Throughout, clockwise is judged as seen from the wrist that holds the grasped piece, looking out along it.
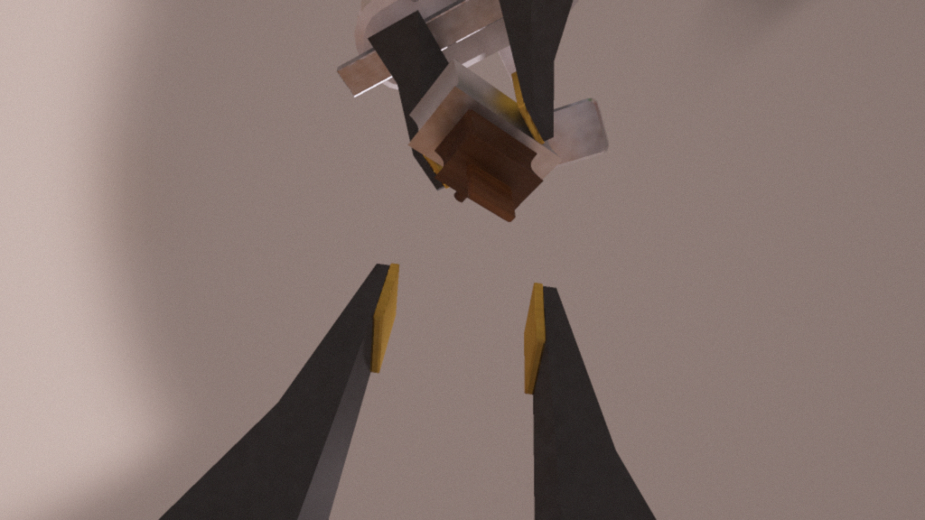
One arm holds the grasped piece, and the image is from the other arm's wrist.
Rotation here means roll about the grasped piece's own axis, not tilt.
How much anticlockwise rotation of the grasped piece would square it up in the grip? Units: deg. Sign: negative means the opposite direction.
25

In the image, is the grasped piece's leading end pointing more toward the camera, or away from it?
Toward

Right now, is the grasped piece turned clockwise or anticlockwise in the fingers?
Clockwise
